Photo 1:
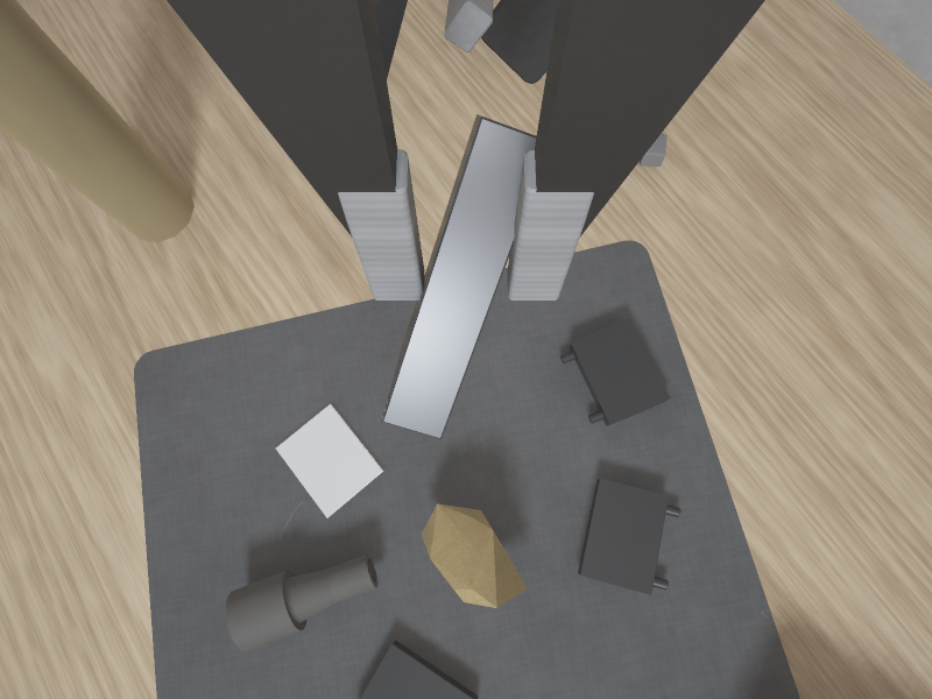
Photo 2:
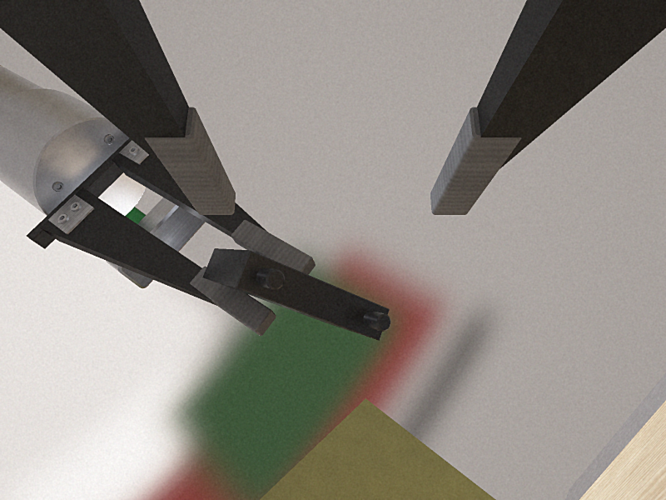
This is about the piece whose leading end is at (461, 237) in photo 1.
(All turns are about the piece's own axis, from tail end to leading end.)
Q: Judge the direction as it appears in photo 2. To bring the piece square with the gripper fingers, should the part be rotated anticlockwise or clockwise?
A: Clockwise
